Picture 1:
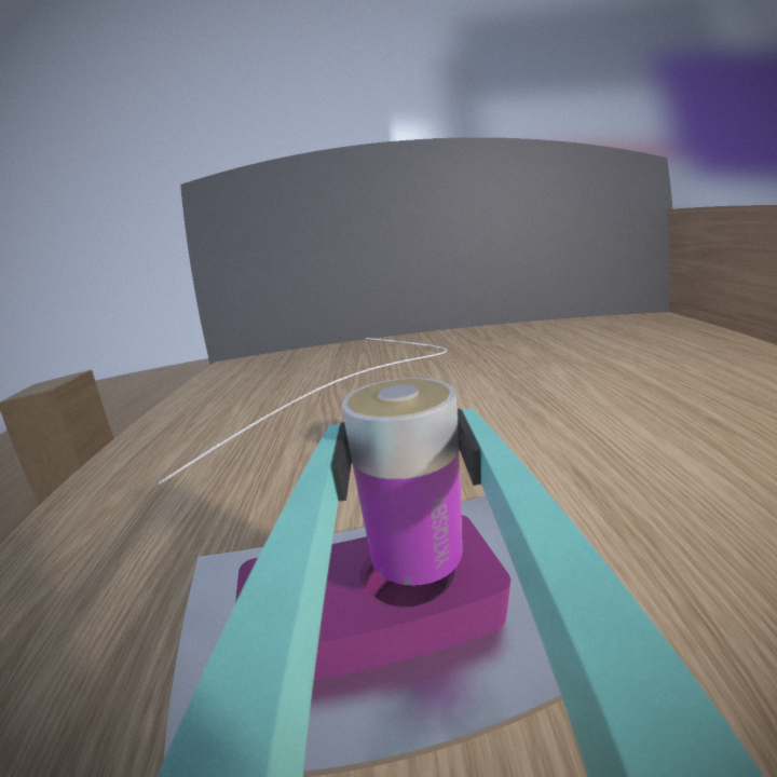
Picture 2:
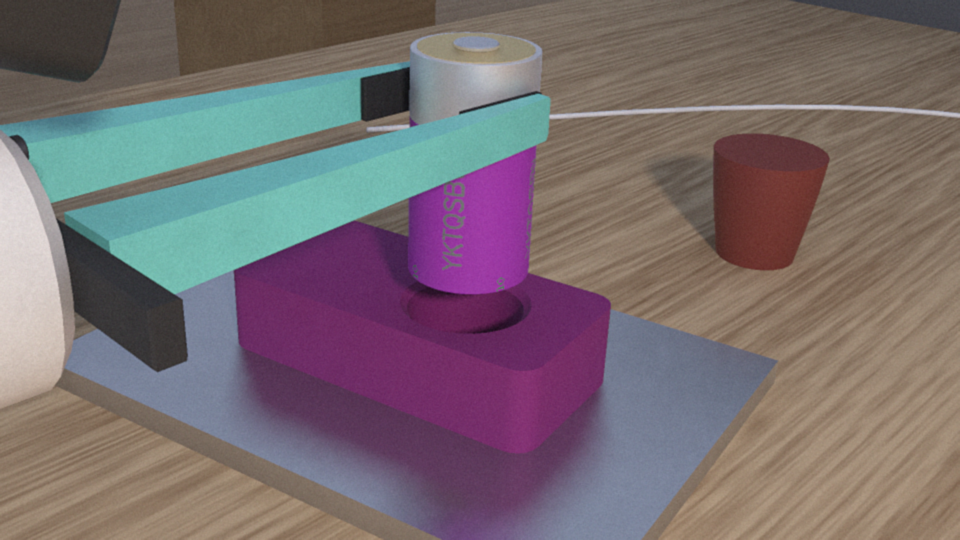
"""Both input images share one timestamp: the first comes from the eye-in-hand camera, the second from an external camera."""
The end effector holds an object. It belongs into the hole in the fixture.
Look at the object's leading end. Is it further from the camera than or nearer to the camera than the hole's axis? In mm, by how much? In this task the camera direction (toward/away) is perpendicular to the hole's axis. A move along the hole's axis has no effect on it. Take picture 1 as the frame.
Nearer, 4.3 mm
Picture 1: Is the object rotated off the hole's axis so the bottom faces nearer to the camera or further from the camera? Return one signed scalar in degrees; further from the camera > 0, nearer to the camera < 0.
0
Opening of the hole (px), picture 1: (407, 571)
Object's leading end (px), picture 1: (416, 552)
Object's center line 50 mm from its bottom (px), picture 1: (402, 429)
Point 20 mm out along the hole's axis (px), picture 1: (401, 533)
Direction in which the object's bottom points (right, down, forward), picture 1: [0.11, 0.93, 0.34]
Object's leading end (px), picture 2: (468, 267)
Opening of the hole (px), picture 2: (465, 301)
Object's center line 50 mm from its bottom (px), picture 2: (474, 89)
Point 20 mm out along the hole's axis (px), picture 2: (468, 237)
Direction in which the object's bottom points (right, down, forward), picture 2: [-0.04, 0.90, 0.43]
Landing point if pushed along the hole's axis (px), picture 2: (466, 311)
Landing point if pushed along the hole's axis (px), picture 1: (419, 577)
